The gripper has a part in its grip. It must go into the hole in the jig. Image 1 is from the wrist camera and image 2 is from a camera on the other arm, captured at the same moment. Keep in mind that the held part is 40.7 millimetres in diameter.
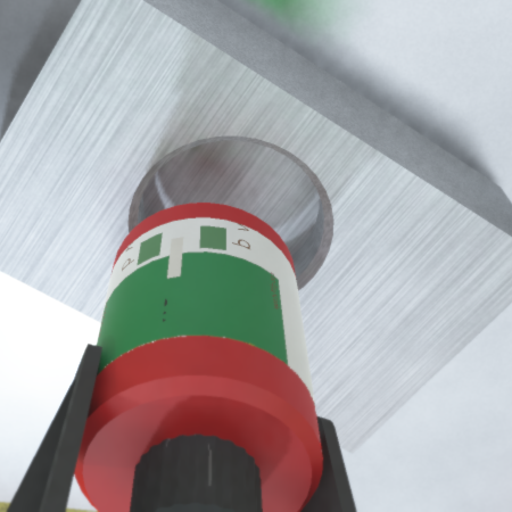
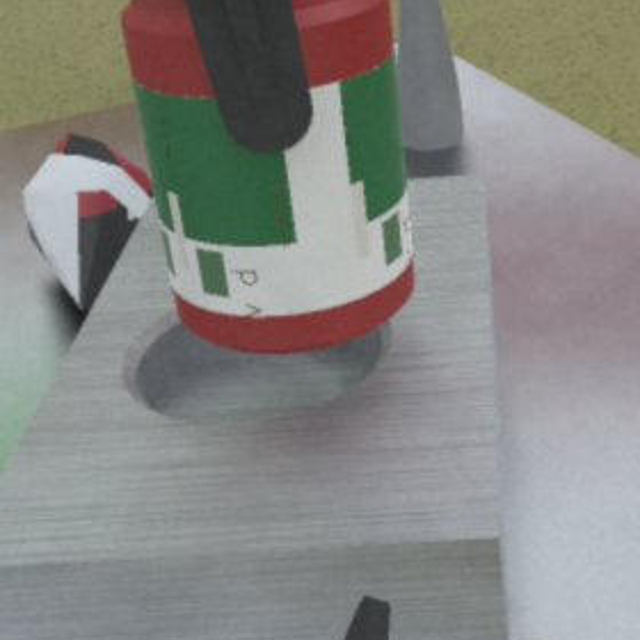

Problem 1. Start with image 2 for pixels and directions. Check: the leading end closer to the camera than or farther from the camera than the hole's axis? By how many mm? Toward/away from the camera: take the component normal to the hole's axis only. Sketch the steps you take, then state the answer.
Image 2: leading end at (298, 300), hole at (258, 344)
Image 1: leading end at (203, 275), hole at (230, 229)
Let g be the gap along the axis, d the offset away from image 2's camera, and s the offset to the right in image 2
s ≈ 8.1 mm
In image 2 it looks 6.2 mm out along the axis: 0.86 g + 0.51 d - 0.01 s = 6.2
In image 1 it looks -5.8 mm across the axis (right is positive): 0.94 d - 0.34 s = -5.8
Solving: g = 9.2 mm, d = -3.2 mm
Final answer: Closer, 3.2 mm

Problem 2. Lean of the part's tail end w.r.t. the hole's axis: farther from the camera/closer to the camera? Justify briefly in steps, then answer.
If it were straight, the part would be seen about 61° from end-on
It's seen about 63° from end-on
Its tail end leans 63 - 61 = 2° farther from the camera, so its leading end points closer to the camera
Final answer: Farther
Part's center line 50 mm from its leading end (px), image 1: (197, 458)
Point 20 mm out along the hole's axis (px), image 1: (229, 280)
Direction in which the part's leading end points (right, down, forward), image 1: [0.01, -0.48, 0.88]
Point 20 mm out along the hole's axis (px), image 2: (239, 244)
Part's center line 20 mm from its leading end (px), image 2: (283, 193)
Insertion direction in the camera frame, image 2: [0.07, 0.87, 0.49]
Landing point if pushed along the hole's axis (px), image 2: (305, 345)
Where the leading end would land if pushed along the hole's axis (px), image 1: (205, 252)

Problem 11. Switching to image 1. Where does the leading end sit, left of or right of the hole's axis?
Left

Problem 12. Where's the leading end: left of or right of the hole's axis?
Left
